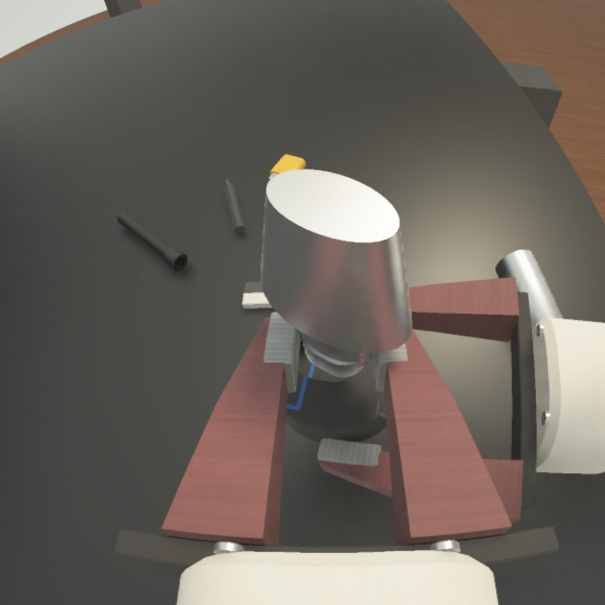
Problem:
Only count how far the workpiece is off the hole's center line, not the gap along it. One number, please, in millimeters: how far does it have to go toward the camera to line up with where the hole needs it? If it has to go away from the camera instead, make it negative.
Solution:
-5 mm
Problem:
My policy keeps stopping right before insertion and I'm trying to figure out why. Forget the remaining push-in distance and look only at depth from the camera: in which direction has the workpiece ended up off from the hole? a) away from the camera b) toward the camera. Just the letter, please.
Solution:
b
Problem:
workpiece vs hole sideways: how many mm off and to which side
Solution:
3 mm, right
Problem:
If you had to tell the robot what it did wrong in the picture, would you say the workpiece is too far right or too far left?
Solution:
I'd say it's too far right.
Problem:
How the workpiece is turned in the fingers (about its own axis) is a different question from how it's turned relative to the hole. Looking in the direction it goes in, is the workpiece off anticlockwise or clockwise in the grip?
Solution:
clockwise
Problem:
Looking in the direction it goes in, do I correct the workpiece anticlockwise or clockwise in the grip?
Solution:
anticlockwise
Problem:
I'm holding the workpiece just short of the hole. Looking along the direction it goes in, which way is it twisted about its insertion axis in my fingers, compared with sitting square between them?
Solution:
Clockwise
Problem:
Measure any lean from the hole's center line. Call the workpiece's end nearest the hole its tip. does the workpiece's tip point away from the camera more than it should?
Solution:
yes
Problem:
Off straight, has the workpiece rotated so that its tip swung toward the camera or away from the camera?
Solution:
Away from the camera
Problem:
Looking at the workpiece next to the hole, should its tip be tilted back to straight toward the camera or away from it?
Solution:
Its tip should be tilted back toward the camera.
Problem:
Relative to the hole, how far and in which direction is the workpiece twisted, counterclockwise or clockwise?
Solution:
It's twisted 19° clockwise.
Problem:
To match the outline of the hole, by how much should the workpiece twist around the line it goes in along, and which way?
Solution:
Anticlockwise, 19°.
